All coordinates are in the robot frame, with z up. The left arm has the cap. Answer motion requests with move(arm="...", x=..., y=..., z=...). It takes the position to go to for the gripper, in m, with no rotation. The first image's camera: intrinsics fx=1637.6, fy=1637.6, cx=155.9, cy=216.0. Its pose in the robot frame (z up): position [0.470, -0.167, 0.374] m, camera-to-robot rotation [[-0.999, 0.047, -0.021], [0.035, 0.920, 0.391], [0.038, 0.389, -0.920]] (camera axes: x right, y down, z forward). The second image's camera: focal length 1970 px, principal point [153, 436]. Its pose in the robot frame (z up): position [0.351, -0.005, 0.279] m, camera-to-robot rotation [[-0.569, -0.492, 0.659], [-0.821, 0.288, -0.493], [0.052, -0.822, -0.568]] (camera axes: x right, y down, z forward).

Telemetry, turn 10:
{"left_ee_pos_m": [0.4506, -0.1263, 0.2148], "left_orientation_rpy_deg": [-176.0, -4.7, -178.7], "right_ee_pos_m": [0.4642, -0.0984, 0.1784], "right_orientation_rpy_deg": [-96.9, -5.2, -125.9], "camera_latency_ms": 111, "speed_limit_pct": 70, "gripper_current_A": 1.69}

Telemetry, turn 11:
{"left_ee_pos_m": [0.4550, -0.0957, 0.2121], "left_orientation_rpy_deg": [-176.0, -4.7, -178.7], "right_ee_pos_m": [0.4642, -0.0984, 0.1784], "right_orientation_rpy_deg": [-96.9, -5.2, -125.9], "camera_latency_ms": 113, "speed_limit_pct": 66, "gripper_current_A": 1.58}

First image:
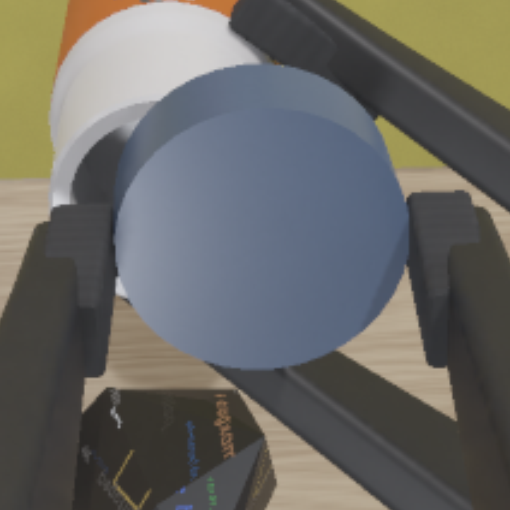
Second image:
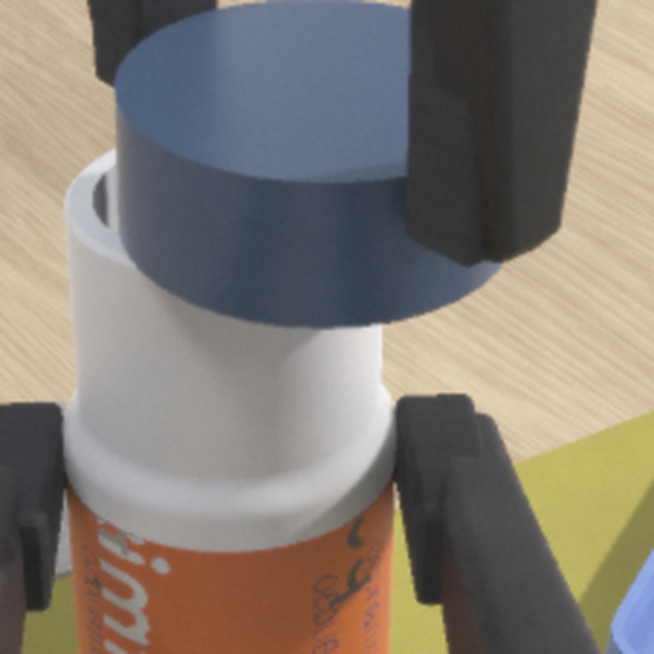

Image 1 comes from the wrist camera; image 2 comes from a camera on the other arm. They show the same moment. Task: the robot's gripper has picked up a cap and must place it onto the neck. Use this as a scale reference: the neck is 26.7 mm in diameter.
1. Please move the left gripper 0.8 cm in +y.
move(arm="left", x=0.4550, y=-0.0877, z=0.2121)
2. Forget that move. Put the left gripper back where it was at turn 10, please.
move(arm="left", x=0.4506, y=-0.1263, z=0.2148)
